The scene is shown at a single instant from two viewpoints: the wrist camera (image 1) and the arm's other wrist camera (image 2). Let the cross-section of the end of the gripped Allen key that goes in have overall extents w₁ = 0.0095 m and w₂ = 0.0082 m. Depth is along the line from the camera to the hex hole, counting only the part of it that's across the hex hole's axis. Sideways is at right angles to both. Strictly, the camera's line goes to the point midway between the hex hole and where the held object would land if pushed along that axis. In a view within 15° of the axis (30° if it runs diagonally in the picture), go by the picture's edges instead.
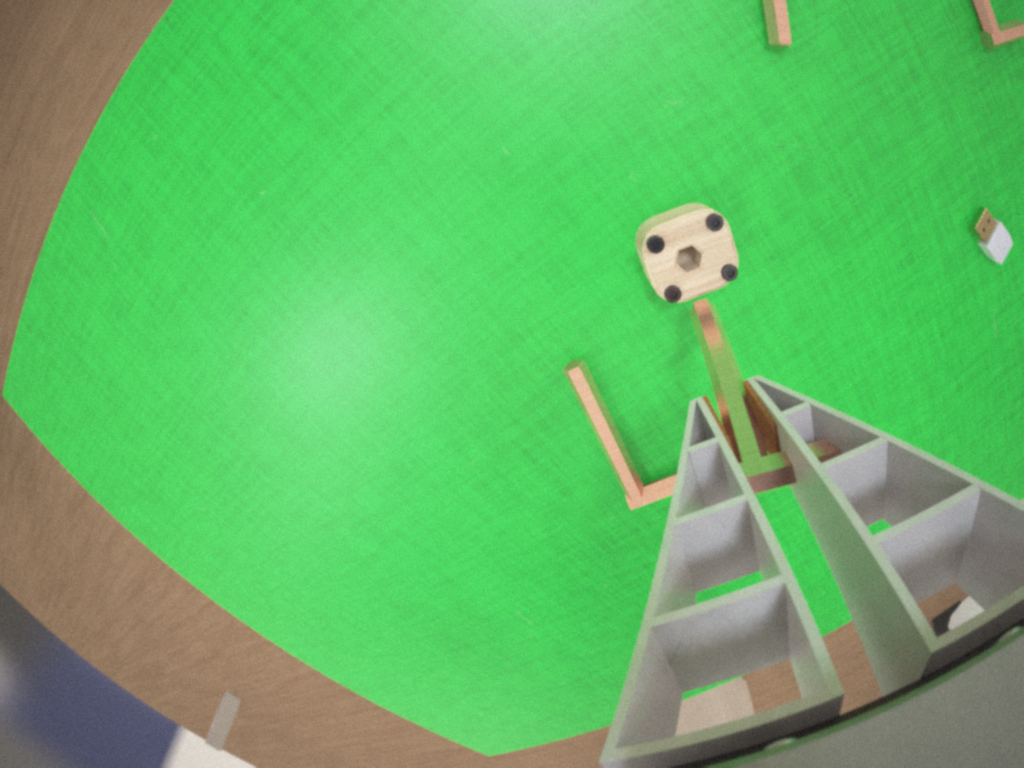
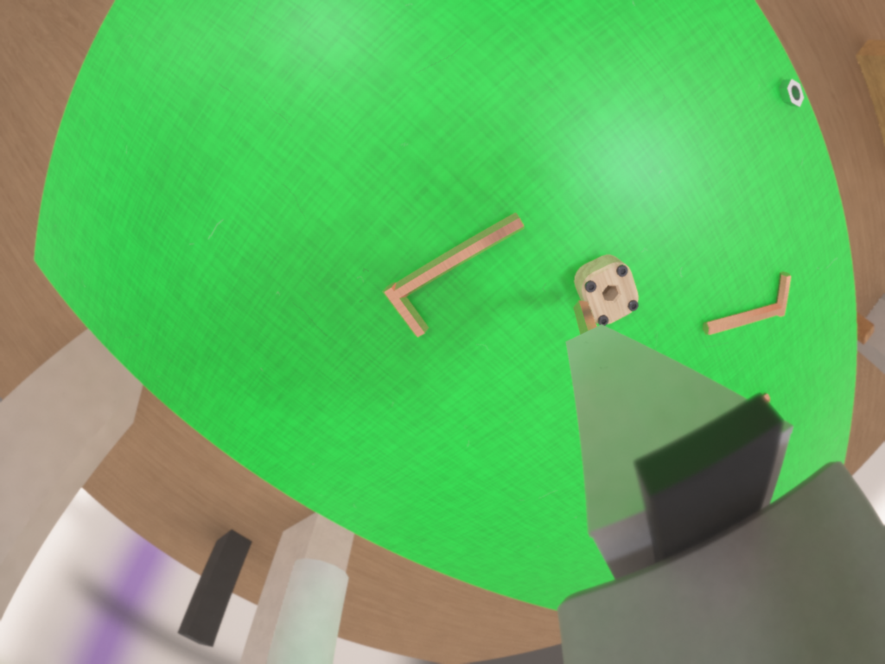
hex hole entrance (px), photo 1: (690, 259)
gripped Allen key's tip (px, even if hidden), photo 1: (702, 308)
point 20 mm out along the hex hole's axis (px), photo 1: (707, 276)
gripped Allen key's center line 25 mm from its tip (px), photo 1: (716, 350)
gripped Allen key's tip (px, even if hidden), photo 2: (581, 307)
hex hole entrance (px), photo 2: (611, 294)
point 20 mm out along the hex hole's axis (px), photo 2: (625, 310)
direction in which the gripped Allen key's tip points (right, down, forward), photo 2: [0.24, -0.43, 0.87]
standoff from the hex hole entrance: 2.2 mm
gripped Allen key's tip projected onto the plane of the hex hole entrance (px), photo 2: (580, 306)
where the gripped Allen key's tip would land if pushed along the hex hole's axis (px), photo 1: (700, 306)

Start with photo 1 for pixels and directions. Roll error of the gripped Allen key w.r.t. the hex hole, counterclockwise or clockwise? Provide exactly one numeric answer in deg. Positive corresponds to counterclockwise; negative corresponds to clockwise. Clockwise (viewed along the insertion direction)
0

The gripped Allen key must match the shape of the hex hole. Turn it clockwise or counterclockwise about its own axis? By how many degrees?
0°

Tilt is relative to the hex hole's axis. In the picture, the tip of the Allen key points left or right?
right

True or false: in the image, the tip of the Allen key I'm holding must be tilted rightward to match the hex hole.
False

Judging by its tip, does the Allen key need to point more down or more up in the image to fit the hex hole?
down

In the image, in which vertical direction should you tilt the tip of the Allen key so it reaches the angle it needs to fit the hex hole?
Down

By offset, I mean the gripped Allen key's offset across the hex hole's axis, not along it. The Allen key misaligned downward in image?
Yes

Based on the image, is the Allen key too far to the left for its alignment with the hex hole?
No

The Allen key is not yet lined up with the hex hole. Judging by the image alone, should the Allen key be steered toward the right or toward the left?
Toward the left

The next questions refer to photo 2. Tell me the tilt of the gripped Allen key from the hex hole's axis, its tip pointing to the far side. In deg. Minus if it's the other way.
10

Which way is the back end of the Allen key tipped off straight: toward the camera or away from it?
The back end is tipped toward the camera.
